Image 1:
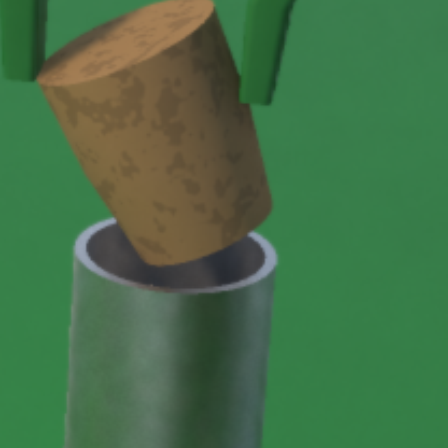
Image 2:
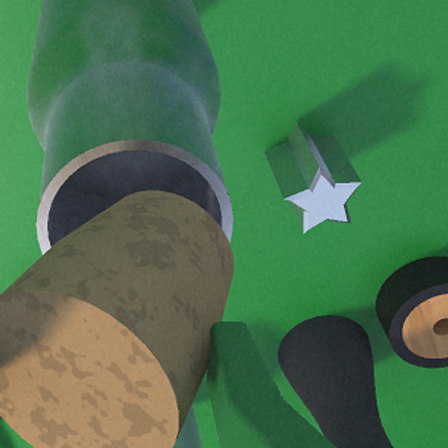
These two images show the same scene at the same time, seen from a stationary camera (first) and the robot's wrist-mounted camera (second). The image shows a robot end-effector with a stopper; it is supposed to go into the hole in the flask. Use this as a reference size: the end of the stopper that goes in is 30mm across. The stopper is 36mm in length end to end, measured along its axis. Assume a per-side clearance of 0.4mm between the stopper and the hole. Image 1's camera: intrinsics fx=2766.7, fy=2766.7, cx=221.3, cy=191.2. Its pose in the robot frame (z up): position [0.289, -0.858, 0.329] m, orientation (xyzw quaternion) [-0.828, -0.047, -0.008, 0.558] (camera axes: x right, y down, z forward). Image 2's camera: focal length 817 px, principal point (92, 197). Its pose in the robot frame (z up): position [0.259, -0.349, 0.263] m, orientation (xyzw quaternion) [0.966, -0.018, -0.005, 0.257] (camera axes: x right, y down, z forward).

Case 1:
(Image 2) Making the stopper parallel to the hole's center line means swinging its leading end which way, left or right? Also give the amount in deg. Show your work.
Leading end at (165, 253)
30 mm back along its center line: (89, 361)
If it were straight, that would be at (182, 372)
The difference has a component of 92.3 px left
At about 7.1 px/mm, that's 92.3 / 7.1 = 13.0 mm
Its rear end leans asin(13.0 / 30) = 26° that way, so its leading end points right
Final answer: left, 26°
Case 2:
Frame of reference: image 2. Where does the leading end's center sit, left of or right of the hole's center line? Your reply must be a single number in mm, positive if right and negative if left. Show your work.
Leading end at (165, 253), hole at (134, 228)
Gap along the axis ≈ 5.4 mm
Pushed straight in, it lands at (163, 236)
Its miss has a component of 27.8 px right
Scale that way ≈ 5.69 px/mm
Offset = 27.8 / 5.69 = 4.9 mm
Final answer: 4.9
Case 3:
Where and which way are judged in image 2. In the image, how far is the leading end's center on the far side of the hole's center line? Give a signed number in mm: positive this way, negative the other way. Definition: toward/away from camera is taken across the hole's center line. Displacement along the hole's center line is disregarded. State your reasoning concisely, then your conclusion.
Image 2: leading end at (165, 253), hole at (134, 228)
Image 1: leading end at (206, 229), hole at (175, 251)
Let g be the gap along the axis, d the offset away from image 2's camera, and s the offset to the right in image 2
s ≈ 4.9 mm
In image 2 it looks 4.7 mm out along the axis: 0.53 g + 0.85 d - 0.03 s = 4.7
In image 1 it looks 4.1 mm out along the axis: 0.92 g - 0.4 d + 0.01 s = 4.1
Solving: g = 5.4 mm, d = 2.3 mm
Final answer: 2.3
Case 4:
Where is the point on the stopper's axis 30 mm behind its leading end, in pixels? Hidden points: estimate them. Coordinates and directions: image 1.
(138, 72)
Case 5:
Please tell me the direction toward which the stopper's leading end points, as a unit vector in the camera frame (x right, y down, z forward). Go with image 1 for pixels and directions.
[0.37, 0.87, 0.32]
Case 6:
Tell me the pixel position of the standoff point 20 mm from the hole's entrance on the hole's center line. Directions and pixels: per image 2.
(140, 296)
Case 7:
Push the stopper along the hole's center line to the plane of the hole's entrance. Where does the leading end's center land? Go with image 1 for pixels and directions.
(204, 258)
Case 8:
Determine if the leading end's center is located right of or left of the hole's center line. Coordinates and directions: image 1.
right
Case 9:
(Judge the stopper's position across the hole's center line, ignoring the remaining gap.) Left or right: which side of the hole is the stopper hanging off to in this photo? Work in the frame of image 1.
right
